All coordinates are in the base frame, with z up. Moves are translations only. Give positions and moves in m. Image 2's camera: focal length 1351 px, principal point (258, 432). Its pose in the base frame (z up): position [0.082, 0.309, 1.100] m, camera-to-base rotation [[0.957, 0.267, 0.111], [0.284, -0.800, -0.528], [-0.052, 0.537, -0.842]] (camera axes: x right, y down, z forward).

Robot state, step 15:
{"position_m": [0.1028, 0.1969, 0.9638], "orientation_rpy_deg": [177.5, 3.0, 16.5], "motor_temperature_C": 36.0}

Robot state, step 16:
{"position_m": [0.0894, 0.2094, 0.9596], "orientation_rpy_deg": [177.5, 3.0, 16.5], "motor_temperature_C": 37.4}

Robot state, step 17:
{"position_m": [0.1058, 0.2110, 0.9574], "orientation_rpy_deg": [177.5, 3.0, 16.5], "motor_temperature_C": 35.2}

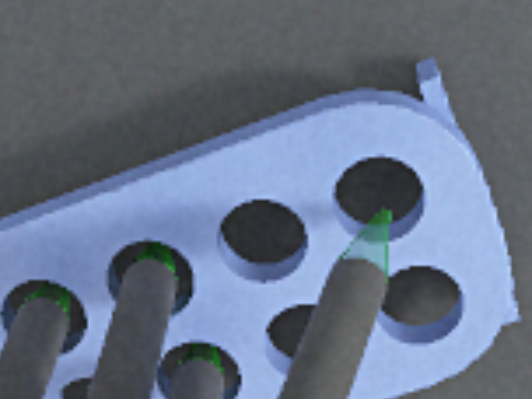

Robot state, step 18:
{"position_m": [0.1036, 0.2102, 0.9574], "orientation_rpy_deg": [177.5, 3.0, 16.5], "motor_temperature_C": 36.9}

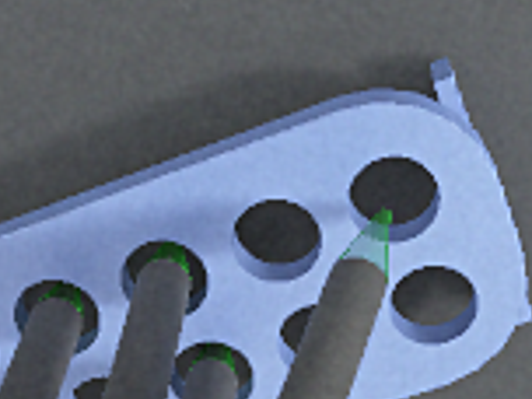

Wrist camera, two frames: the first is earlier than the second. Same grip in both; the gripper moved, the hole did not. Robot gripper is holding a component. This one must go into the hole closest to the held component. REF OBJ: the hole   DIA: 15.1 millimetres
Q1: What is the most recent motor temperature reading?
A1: 36.9 C
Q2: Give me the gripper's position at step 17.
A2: [0.1058, 0.2110, 0.9574]
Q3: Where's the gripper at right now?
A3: [0.1036, 0.2102, 0.9574]
